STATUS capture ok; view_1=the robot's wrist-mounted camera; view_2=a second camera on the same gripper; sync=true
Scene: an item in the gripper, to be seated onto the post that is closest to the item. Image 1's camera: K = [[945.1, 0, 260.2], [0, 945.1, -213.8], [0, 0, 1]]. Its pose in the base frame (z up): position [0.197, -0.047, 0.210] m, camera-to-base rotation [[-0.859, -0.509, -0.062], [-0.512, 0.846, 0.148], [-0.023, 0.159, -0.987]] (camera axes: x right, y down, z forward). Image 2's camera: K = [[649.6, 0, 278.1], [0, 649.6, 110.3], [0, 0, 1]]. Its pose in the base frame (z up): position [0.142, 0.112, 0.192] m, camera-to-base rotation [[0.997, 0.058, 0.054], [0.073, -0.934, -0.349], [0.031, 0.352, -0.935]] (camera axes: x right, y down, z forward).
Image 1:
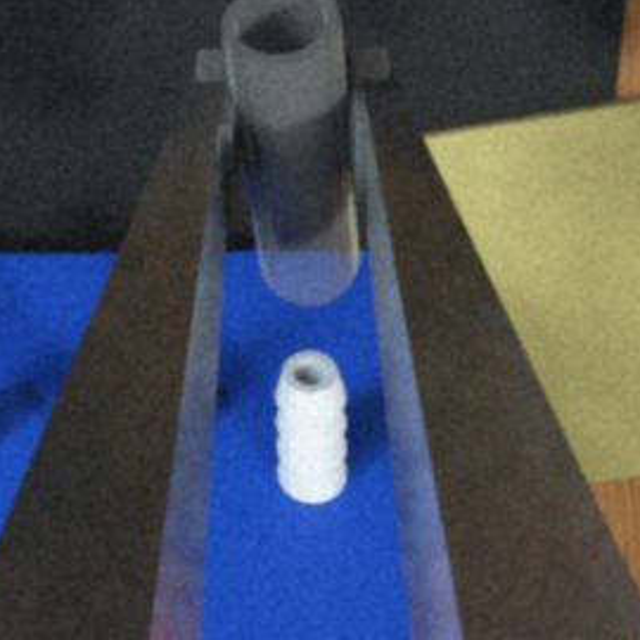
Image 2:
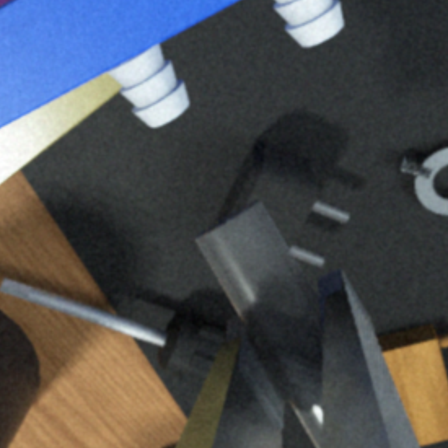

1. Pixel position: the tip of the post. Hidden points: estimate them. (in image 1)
x=310, y=371

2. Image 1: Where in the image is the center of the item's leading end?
x=309, y=258

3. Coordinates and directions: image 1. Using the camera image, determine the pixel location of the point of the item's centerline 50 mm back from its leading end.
x=282, y=38

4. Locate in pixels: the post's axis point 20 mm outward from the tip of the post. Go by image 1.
x=308, y=268

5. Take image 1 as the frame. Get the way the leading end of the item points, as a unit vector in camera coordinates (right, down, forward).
[0.10, 0.86, 0.49]

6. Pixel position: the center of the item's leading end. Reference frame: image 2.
x=227, y=218

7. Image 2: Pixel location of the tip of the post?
x=169, y=114

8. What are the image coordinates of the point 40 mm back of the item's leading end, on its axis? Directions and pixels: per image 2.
x=320, y=377

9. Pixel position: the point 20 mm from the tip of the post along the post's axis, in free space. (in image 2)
x=216, y=187

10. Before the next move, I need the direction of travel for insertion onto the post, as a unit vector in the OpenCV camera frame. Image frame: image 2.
[-0.47, -0.82, -0.32]

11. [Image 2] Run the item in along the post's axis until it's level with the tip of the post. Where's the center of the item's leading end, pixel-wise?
x=165, y=123

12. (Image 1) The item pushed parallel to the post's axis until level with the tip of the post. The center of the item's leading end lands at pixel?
x=312, y=394

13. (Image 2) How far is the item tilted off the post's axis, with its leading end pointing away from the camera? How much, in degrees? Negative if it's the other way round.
21

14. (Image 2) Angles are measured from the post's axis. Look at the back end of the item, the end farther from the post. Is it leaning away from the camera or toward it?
Toward it

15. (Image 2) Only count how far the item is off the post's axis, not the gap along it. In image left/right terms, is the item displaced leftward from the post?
Yes

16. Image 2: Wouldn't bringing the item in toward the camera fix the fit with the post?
No

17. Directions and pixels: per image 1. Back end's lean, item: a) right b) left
b

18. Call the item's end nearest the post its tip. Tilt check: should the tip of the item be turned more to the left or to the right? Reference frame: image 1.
left
